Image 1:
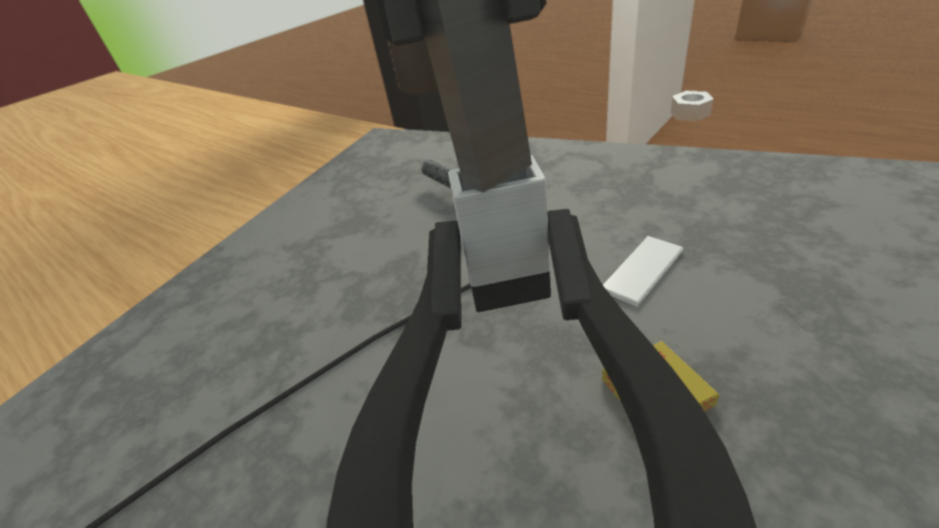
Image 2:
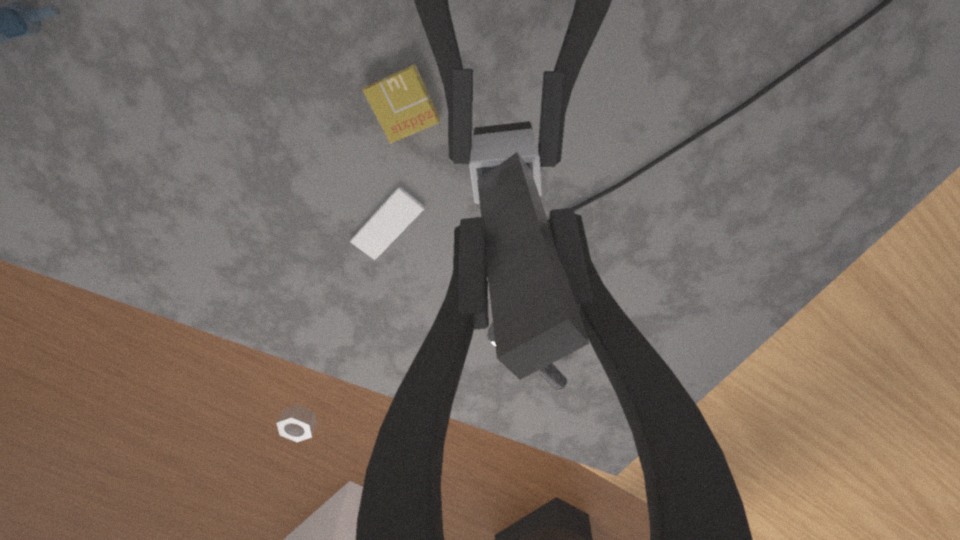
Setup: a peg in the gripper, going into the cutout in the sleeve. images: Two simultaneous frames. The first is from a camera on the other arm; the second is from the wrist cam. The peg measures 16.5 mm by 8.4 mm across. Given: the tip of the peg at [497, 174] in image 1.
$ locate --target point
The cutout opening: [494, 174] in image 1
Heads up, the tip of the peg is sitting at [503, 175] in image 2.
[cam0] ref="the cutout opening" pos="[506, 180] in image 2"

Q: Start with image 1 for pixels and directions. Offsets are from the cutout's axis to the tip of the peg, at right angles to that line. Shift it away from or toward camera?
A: Away
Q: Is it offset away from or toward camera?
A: Toward
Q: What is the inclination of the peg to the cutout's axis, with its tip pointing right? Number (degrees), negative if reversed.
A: 4
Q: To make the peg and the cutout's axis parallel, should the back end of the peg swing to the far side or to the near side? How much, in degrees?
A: Near side, 3°
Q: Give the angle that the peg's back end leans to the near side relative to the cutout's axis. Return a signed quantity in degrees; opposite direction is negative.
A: -3
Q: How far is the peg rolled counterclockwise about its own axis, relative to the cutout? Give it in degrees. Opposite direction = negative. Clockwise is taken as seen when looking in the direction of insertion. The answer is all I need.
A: 30
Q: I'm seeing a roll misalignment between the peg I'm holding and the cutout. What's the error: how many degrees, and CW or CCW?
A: 30° CCW
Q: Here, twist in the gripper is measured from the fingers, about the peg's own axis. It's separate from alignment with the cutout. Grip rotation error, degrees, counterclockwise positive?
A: +30°
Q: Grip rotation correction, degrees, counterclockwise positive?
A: -30°
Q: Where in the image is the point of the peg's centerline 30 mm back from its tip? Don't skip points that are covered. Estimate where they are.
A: [472, 52]
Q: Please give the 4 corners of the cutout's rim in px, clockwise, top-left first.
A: [457, 171], [525, 158], [534, 176], [461, 191]
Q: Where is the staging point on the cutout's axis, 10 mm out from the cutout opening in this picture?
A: [490, 138]
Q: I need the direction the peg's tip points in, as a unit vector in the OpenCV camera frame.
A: [0.22, 0.79, 0.57]
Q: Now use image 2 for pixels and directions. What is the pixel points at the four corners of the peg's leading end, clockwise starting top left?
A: [477, 180], [517, 151], [531, 170], [491, 197]
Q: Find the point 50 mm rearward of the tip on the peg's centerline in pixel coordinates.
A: [522, 259]
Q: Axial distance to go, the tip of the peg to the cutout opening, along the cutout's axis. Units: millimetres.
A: 1 mm
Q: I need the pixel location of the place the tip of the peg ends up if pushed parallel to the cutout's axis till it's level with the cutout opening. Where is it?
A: [503, 174]
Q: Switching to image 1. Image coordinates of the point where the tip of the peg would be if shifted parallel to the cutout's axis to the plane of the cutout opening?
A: [498, 177]
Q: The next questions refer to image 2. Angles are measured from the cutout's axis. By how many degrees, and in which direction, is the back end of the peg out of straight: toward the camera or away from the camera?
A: 4°, away from the camera
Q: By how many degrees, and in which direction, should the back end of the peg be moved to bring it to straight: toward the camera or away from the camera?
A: 4°, toward the camera
